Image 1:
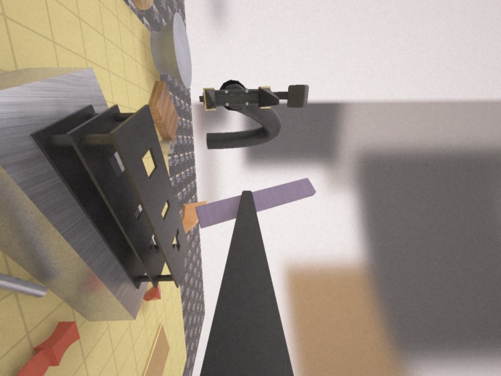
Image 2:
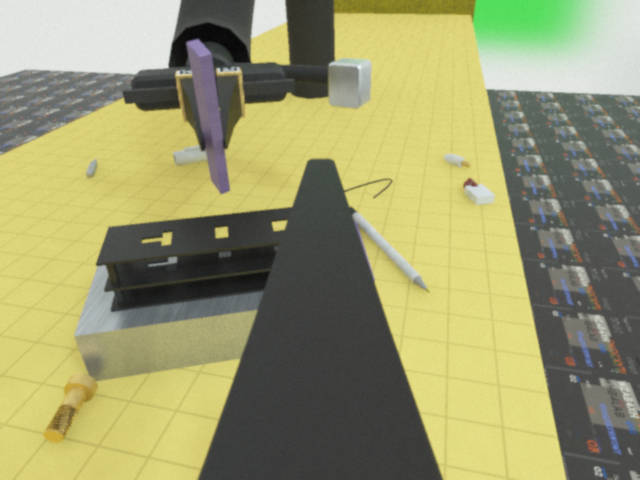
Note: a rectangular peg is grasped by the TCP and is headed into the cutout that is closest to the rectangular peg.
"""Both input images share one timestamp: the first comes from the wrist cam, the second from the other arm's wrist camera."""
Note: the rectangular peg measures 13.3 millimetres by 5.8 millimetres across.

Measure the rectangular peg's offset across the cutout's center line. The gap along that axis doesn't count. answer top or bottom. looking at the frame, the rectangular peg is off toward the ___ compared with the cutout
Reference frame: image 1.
bottom

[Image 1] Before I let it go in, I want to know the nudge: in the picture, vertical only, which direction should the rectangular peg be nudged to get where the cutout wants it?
Up

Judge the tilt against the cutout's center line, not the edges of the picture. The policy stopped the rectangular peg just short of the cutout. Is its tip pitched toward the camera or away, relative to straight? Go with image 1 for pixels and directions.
Its tip is pitched toward the camera.

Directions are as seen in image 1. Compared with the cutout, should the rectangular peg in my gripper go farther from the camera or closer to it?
It should go farther from the camera.

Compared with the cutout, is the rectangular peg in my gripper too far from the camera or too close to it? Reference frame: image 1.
It's too close to the camera.

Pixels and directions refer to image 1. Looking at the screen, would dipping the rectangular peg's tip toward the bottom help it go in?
No

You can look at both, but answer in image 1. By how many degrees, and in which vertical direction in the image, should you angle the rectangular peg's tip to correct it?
14° up
